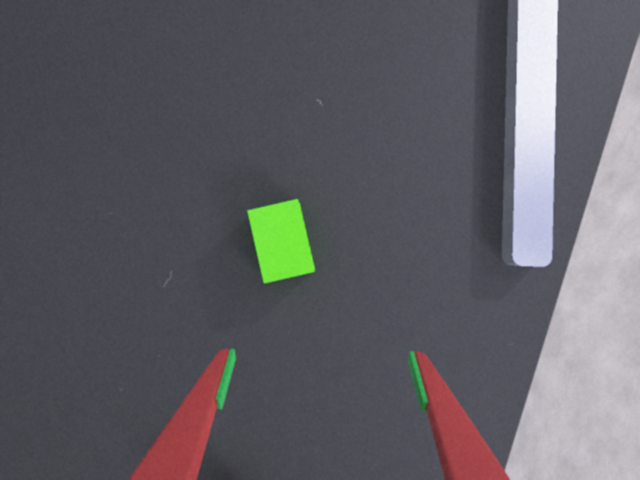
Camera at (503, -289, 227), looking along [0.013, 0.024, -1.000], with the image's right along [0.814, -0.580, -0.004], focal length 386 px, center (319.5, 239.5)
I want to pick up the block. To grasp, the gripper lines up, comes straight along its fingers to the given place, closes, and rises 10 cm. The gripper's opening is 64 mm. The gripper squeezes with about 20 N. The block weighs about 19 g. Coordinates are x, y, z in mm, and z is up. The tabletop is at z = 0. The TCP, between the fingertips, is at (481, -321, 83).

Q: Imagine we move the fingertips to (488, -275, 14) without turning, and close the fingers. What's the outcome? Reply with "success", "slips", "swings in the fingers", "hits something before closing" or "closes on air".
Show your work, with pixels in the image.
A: Open fingertips: (225, 244) and (341, 245)
Their height above the table: 14 mm
Way in: clear.
The fingers overlap it by 8 mm from their tips.
Width at the pads: 30 mm
Once gripped, the pads press on it about 15° from head-on.
Weight: about 19 g
Center of mass: (282, 241)
The pads can hold that.
Answer: success

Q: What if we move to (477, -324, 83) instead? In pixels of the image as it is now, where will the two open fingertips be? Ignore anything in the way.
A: (231, 367) and (404, 369)

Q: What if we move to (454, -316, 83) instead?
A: (167, 388) and (341, 390)

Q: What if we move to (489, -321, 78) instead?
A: (255, 337) and (423, 339)

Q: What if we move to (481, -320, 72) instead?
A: (240, 344) and (401, 346)

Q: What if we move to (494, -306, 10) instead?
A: (267, 283) and (381, 285)

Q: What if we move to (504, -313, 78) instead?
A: (275, 300) and (442, 302)

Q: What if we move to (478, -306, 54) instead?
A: (225, 313) and (369, 315)
